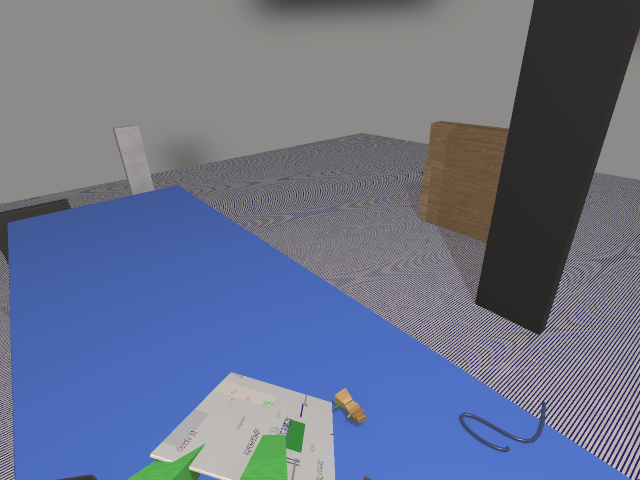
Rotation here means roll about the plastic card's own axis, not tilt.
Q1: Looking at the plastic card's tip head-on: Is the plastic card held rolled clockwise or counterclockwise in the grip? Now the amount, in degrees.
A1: counterclockwise, 18 degrees
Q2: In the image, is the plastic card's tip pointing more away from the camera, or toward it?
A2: away
